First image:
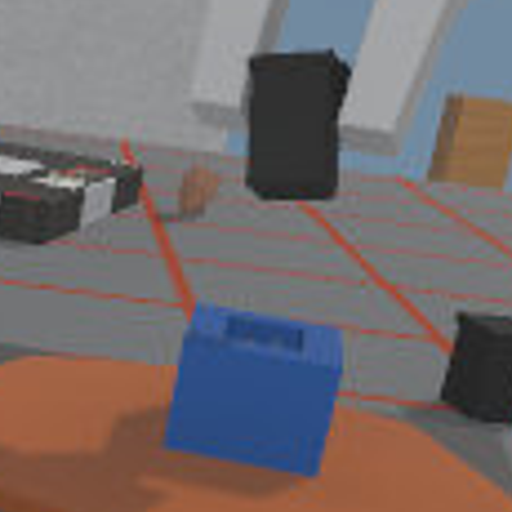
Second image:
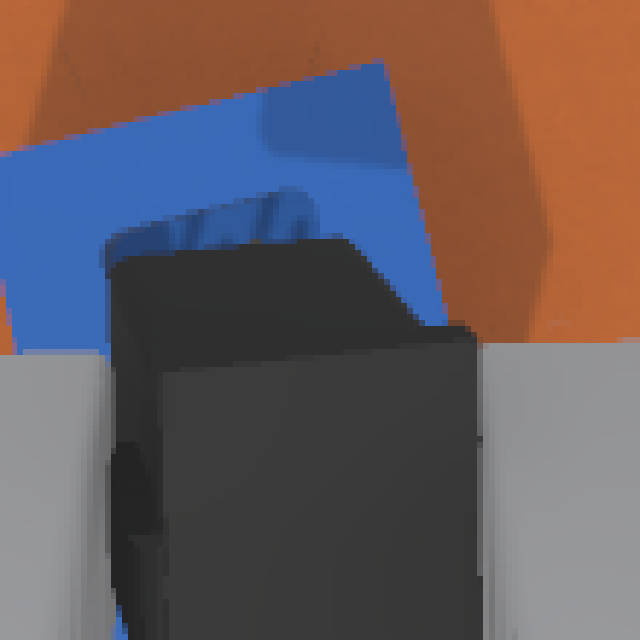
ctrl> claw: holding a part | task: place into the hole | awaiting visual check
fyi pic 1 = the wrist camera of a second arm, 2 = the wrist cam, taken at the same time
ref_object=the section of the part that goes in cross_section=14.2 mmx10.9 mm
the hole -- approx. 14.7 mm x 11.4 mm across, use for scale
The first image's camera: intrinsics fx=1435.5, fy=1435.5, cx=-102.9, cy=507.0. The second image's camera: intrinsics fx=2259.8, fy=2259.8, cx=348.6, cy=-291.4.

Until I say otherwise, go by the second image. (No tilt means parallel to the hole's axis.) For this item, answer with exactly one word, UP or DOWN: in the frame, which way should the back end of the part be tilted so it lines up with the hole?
UP
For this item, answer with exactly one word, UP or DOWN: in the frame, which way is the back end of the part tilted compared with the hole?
DOWN
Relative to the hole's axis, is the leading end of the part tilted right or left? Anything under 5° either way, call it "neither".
Left
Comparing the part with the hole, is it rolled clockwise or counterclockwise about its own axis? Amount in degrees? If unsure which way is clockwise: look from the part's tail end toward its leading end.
10° clockwise
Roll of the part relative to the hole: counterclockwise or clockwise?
Clockwise
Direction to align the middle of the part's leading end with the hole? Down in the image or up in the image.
Up
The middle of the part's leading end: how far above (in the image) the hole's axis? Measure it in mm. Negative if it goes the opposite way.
-1
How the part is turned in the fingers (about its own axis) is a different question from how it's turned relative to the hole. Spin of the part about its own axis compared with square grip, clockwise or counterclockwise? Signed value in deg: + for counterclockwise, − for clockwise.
+1
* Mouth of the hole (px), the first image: (265, 333)
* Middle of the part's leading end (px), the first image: (291, 192)
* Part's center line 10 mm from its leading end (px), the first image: (295, 121)
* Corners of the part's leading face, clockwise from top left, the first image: (244, 184), (324, 181), (337, 199), (261, 201)
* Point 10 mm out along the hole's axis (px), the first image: (279, 266)
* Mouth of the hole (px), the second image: (235, 351)
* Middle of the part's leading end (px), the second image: (238, 408)
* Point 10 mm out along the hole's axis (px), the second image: (227, 360)
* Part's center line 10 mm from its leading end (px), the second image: (285, 495)
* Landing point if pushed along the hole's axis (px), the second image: (253, 381)
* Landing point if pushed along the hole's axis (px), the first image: (261, 330)
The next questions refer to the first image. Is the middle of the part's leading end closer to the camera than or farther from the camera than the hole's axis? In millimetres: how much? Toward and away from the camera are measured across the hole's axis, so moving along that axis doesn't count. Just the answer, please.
2 mm farther
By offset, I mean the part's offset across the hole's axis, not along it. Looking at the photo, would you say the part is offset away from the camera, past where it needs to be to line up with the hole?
Yes
